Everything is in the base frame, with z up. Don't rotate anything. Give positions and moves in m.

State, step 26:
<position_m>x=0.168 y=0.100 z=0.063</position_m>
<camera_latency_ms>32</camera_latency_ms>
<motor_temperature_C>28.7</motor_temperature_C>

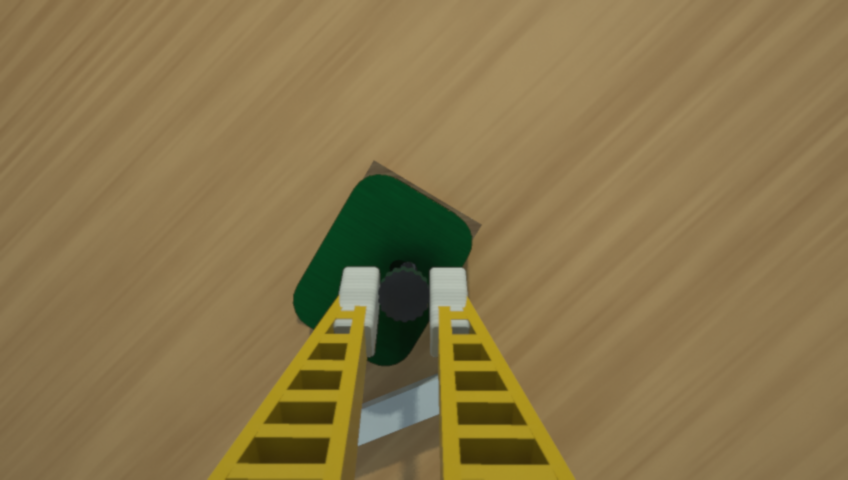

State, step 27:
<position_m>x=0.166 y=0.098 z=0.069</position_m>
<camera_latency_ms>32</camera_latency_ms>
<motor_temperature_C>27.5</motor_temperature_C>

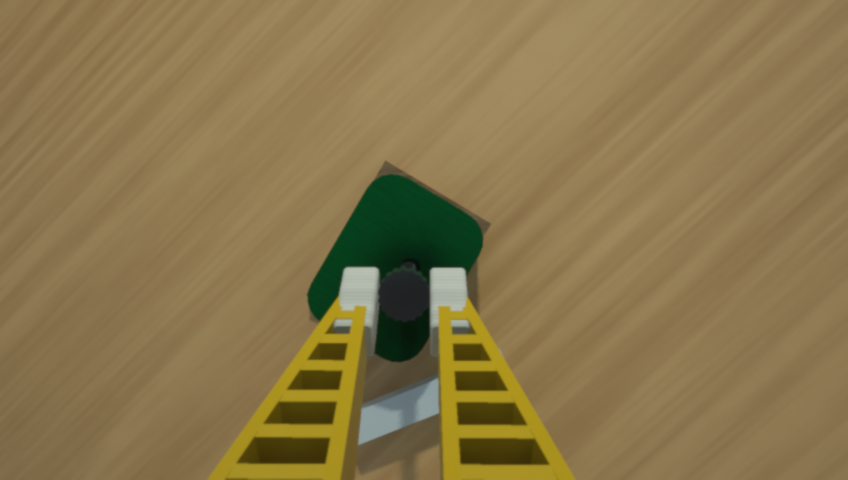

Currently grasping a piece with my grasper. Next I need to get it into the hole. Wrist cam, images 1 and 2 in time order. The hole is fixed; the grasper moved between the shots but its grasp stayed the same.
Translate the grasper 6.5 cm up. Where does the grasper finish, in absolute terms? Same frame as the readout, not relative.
x=0.166 y=0.098 z=0.134
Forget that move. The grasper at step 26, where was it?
x=0.168 y=0.100 z=0.063
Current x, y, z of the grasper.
x=0.166 y=0.098 z=0.069
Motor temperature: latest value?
27.5 C
